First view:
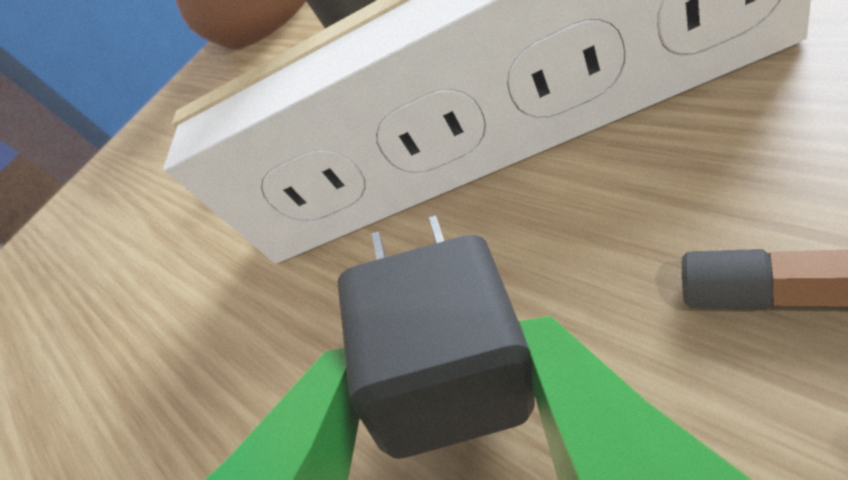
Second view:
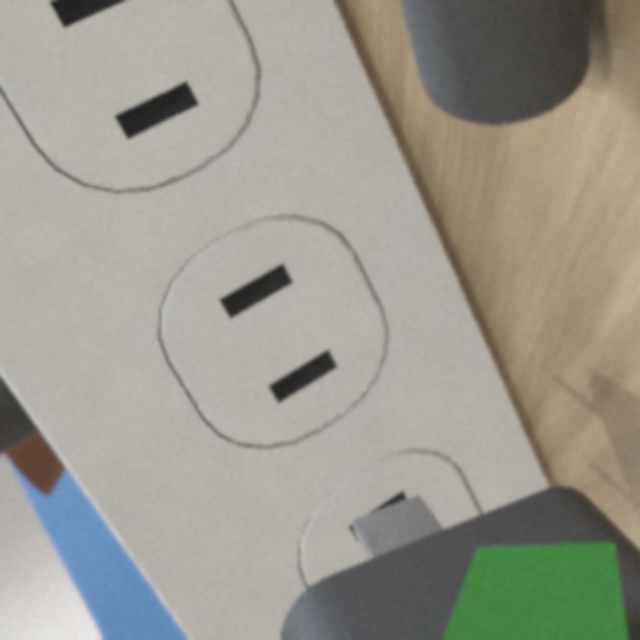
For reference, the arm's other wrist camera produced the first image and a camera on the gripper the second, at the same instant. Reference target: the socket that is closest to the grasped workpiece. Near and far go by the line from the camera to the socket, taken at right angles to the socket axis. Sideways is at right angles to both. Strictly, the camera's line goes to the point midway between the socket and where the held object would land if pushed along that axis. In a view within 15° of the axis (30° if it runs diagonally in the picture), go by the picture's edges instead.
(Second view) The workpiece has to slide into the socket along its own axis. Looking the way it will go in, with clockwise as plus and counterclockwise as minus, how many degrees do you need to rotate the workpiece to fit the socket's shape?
-16°

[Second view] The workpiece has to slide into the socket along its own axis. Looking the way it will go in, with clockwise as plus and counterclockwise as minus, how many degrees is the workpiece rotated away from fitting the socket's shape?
+16°

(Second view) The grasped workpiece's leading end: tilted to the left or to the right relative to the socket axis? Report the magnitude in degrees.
right, 1 degree

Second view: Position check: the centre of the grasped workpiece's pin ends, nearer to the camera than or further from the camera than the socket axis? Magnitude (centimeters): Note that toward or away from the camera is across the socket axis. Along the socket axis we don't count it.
further, 0.86 cm

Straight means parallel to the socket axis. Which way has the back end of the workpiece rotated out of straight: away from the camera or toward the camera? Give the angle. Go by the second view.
Toward the camera, 6°

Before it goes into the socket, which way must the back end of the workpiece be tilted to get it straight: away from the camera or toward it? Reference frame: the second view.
The back end must be tilted 6° away from the camera.
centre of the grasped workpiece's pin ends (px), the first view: (406, 233)
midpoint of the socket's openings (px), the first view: (431, 134)
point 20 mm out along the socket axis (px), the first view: (441, 186)
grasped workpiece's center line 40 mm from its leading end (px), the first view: (448, 397)
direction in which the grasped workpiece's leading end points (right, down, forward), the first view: [-0.20, -0.69, 0.70]
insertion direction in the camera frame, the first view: [-0.11, -0.75, 0.66]
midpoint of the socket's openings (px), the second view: (280, 334)
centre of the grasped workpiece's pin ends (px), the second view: (397, 572)
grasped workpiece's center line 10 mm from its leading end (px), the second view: (434, 633)
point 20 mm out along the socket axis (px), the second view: (340, 418)
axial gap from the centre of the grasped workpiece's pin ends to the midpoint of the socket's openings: 3.31 cm
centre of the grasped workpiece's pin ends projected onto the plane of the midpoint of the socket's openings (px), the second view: (289, 406)
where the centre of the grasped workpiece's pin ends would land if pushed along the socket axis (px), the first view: (396, 140)
